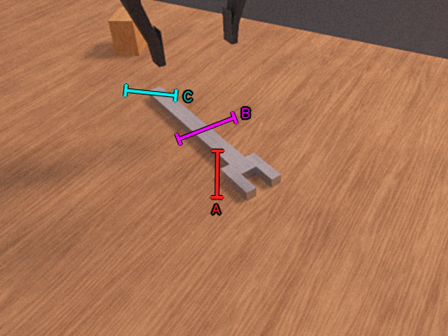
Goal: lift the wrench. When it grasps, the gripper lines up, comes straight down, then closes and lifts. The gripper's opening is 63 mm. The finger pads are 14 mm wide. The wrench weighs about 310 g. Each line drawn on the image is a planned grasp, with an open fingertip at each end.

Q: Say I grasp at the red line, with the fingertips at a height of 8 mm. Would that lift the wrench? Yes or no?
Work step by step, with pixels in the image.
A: Open fingertips: (217, 150) and (216, 197)
Way in: a finger hits the wrench at (212, 149).
Answer: No
